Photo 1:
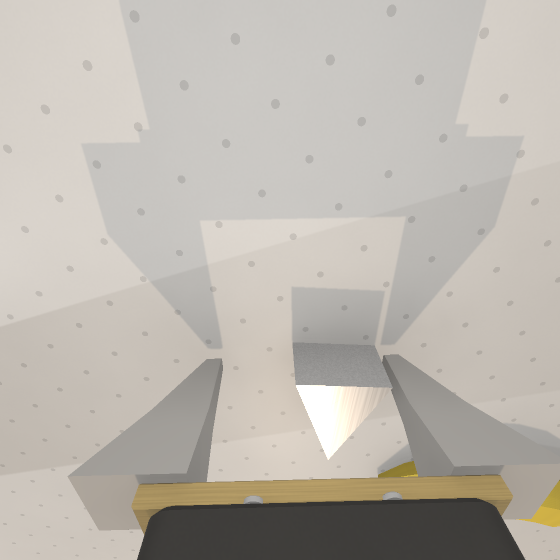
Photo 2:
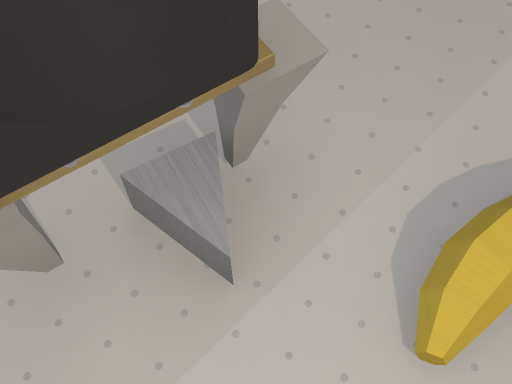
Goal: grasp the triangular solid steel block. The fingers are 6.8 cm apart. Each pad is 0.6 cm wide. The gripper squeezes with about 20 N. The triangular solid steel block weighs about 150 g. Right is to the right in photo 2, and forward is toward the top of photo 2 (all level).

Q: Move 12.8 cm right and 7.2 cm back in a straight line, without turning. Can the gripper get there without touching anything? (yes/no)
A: no
